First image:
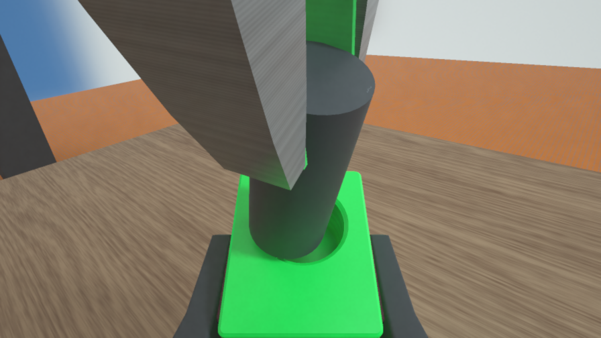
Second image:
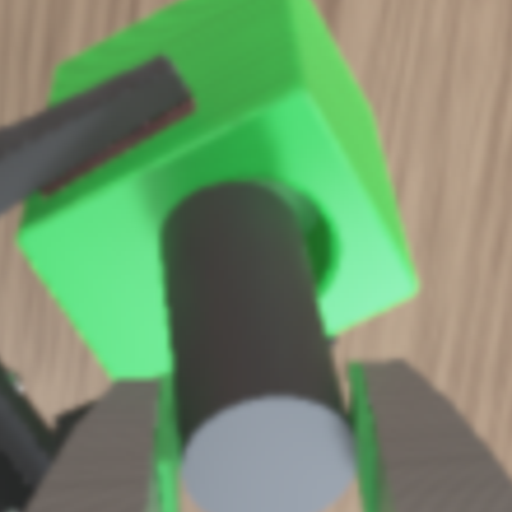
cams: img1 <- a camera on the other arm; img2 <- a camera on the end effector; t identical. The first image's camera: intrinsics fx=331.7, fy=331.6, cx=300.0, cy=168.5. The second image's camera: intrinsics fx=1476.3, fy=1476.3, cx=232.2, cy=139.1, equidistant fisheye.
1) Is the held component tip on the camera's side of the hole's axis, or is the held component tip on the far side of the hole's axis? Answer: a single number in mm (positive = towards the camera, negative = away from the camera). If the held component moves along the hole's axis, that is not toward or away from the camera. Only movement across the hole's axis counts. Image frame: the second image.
3.0
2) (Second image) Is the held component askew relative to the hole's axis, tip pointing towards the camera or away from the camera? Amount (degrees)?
6 deg towards
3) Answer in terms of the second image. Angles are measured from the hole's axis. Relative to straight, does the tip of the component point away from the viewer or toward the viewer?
toward
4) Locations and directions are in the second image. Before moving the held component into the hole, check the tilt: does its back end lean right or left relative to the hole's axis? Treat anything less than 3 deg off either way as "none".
Right
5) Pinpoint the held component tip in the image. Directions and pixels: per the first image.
(287, 223)
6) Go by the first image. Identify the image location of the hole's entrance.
(302, 221)
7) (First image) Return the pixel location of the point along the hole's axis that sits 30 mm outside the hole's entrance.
(303, 148)
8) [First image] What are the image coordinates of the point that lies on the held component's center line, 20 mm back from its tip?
(295, 177)
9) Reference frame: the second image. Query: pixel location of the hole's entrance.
(253, 253)
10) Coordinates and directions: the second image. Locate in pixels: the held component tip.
(230, 242)
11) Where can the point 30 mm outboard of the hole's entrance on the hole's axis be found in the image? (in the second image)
(261, 368)
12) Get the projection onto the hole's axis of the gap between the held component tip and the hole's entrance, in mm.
1.9
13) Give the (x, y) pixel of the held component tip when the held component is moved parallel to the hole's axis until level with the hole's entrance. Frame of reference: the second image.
(229, 236)
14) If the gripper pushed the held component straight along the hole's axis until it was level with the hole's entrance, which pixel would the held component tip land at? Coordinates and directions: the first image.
(287, 226)
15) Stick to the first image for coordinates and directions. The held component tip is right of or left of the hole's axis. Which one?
Left
